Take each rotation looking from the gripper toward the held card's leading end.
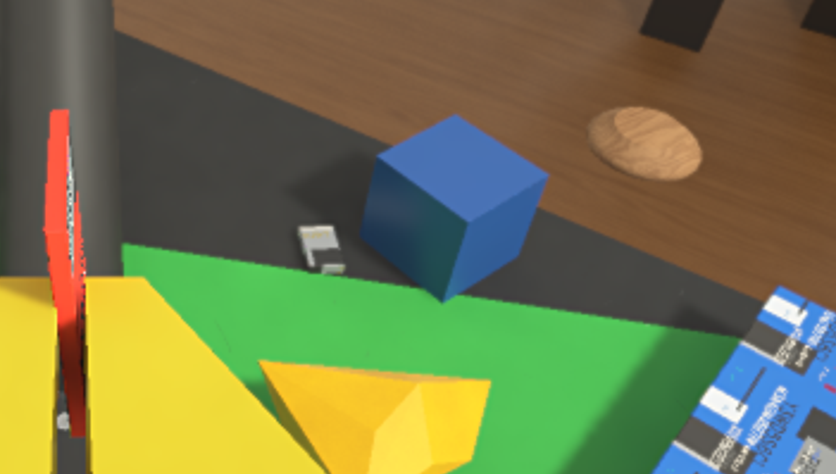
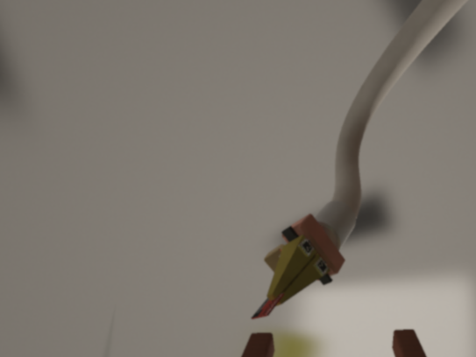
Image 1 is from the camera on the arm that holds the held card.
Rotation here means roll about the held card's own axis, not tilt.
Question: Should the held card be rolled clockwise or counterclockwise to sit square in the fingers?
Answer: Clockwise

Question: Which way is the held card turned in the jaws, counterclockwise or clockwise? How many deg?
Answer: 5.8 deg counterclockwise

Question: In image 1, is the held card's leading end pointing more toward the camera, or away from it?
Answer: Away
